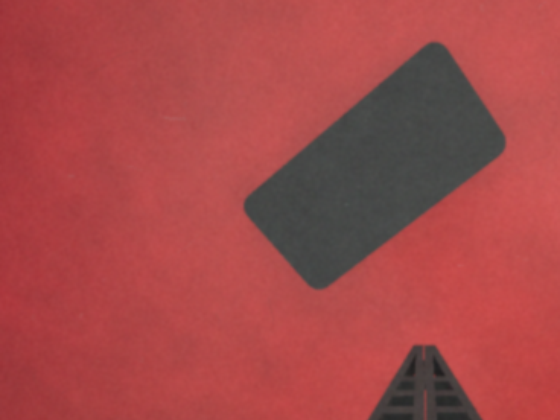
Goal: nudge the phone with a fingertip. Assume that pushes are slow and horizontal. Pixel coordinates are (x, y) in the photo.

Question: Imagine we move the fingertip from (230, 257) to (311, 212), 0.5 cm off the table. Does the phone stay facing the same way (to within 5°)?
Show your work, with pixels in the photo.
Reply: In the photo, it goes mostly right.
The center of mass is at (373, 175).
The push's line passes through the center of mass.
Pushing right, through the center of mass, slides it with almost no turn.
Answer: Yes.
